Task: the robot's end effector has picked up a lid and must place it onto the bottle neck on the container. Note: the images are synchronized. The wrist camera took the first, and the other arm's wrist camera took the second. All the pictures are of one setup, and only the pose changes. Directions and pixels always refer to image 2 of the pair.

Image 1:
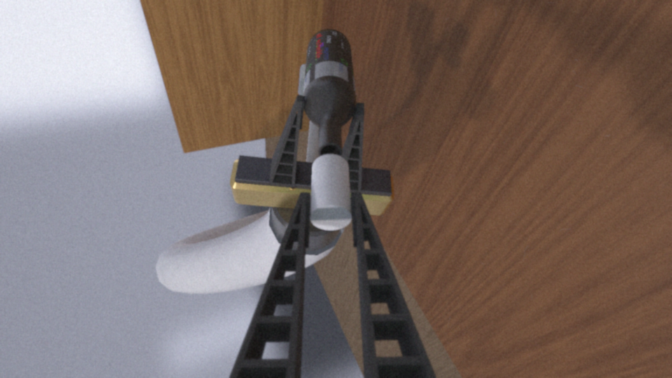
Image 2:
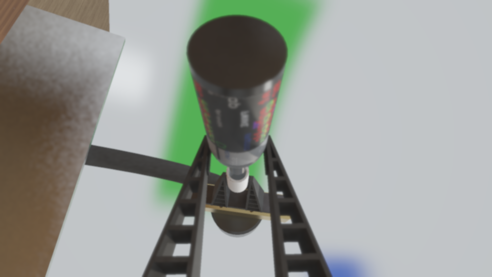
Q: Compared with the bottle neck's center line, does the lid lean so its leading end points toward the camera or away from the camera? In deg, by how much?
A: 0°
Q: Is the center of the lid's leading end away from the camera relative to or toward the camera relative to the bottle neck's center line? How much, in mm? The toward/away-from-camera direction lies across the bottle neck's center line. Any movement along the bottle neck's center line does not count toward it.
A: 0.0 mm
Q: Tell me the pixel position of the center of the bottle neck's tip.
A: x=237, y=166
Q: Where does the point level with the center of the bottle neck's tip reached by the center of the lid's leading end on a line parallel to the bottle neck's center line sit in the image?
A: x=237, y=166

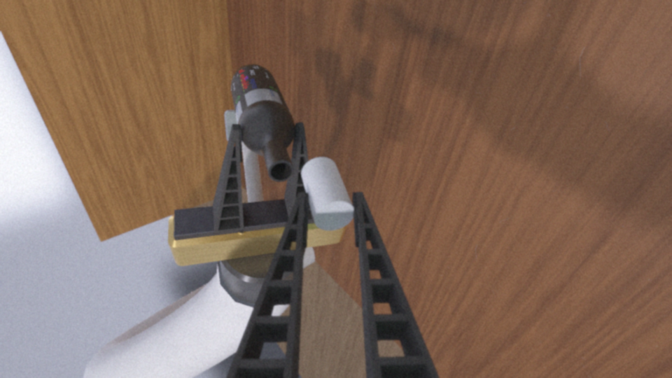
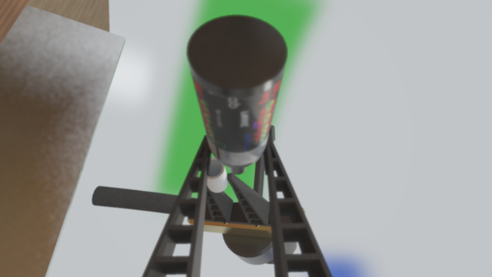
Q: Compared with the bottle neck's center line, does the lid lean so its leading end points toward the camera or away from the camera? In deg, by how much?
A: away, 5°
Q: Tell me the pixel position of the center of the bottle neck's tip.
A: x=237, y=166
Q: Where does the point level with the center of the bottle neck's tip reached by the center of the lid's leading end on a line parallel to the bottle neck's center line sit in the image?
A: x=212, y=166
